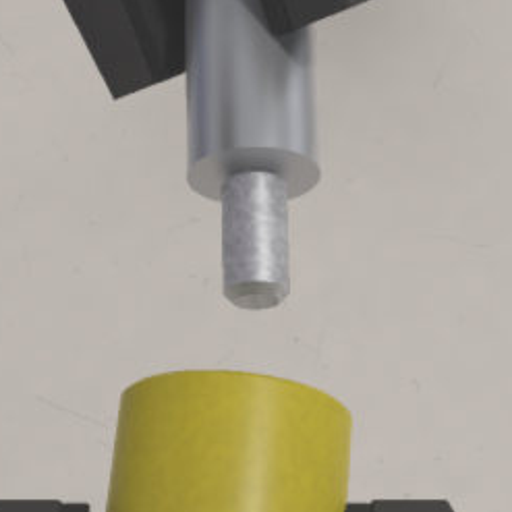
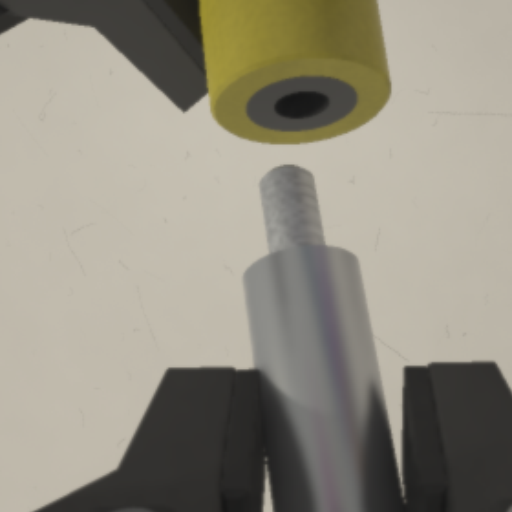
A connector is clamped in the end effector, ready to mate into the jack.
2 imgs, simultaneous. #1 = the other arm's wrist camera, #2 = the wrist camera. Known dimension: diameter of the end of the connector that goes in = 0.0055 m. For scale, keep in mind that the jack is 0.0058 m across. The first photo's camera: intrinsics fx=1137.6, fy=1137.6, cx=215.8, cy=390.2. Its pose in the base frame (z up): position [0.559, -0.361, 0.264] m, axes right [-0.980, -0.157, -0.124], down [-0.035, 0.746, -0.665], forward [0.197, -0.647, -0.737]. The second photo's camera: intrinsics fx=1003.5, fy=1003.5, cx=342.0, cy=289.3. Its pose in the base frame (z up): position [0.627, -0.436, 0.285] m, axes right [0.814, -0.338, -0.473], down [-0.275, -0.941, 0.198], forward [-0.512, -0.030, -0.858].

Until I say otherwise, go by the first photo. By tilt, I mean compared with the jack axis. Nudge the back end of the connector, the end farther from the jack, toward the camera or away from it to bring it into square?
Away from it
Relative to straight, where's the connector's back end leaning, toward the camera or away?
It's leaning toward the camera.
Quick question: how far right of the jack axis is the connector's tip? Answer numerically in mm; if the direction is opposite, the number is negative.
0.8
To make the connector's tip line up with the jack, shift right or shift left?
left
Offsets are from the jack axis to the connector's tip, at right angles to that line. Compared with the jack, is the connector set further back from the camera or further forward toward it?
Further forward
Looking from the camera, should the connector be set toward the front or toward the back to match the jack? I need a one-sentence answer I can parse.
It should be set toward the back.
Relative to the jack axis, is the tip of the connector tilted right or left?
right
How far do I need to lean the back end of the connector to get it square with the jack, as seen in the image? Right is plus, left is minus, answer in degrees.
6°
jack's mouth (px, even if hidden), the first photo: [236, 408]
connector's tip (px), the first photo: [256, 302]
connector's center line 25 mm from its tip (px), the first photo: [250, 29]
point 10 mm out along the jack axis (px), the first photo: [247, 295]
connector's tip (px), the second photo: [285, 175]
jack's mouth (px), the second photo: [301, 104]
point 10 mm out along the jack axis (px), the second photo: [313, 193]
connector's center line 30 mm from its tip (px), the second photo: [332, 467]
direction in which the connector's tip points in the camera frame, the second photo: [-0.16, -0.90, 0.42]
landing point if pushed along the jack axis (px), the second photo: [276, 101]
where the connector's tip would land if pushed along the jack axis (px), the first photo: [247, 398]
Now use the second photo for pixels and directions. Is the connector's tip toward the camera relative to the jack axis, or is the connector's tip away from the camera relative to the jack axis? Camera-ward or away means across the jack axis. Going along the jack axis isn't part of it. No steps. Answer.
toward
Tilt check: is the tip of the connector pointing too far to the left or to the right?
left
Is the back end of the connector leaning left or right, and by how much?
Right, 2°
